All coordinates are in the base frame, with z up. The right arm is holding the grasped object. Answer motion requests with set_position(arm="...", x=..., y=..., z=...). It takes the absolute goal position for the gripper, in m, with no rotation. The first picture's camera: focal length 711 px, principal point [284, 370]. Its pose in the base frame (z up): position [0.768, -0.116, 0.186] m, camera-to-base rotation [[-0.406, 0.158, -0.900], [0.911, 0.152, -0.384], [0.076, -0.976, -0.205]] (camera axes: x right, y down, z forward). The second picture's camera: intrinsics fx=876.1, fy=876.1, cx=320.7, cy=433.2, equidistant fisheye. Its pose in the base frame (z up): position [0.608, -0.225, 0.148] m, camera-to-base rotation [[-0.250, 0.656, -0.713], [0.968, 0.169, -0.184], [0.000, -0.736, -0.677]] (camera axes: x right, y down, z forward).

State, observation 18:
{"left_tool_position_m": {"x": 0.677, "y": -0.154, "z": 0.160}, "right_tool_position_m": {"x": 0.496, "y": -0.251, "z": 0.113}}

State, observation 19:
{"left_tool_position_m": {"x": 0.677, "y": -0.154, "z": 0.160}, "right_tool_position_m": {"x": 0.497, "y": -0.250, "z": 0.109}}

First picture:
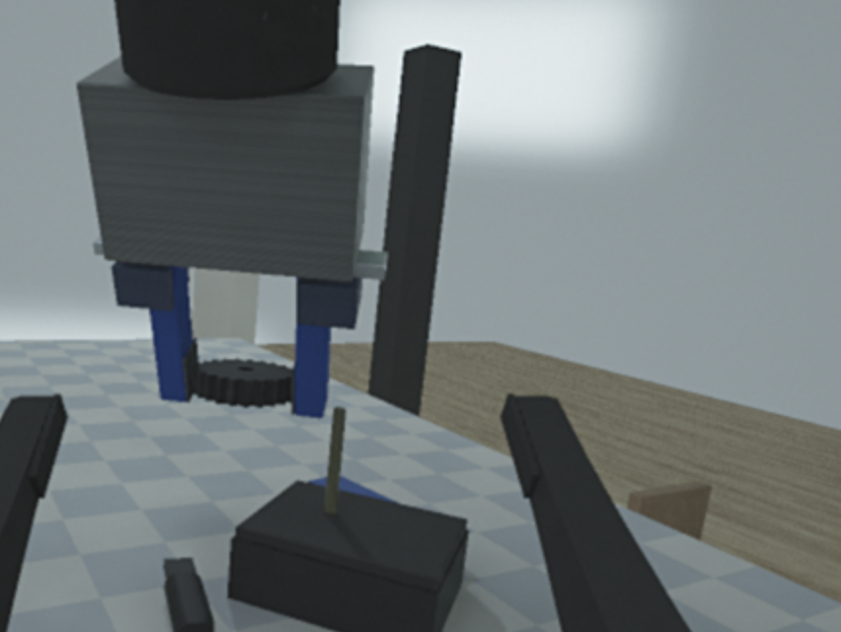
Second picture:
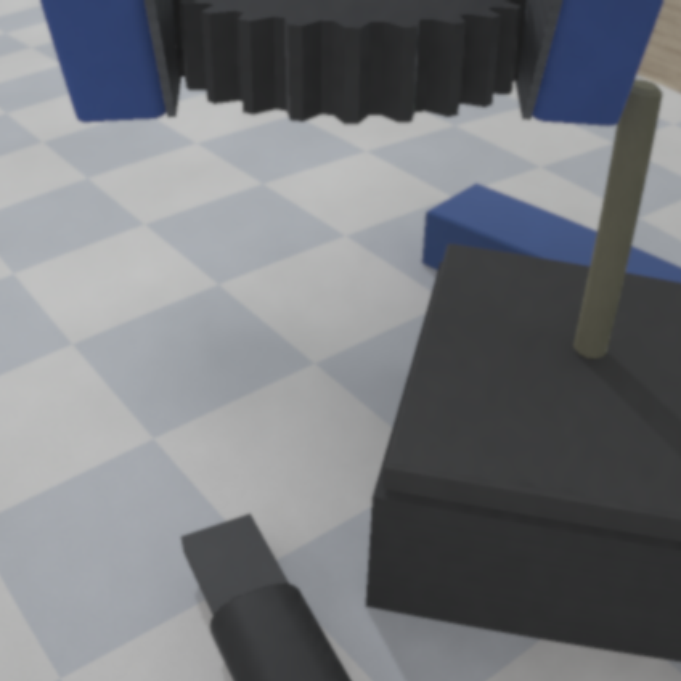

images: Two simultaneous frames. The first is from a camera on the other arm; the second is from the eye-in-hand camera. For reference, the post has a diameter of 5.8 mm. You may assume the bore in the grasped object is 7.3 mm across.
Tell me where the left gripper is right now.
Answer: {"x": 0.677, "y": -0.154, "z": 0.160}
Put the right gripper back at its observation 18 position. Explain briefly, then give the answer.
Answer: Now at {"x": 0.497, "y": -0.250, "z": 0.109}
Move by {"x": -0.001, "y": -0.001, "z": 0.004}
x: 0.497 - 0.001 = 0.496
y: -0.250 - 0.001 = -0.251
z: 0.109 + 0.004 = 0.113
Answer: set_position(arm="right", x=0.496, y=-0.251, z=0.113)
